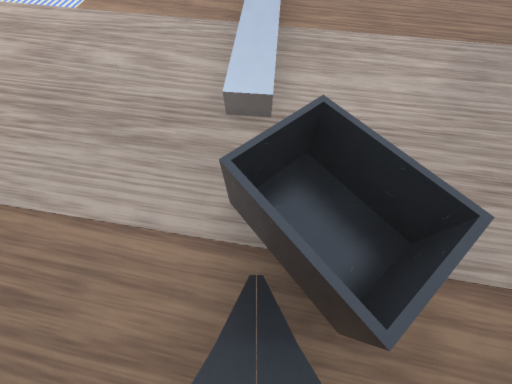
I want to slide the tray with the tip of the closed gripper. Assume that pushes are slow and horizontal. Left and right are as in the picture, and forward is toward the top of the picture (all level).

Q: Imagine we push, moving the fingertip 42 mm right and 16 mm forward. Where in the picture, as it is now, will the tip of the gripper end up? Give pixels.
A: (332, 246)

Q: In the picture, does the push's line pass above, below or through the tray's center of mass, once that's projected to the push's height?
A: Below it

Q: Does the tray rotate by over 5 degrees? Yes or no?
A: Yes

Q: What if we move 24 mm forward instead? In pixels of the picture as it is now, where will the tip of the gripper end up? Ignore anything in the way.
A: (256, 231)
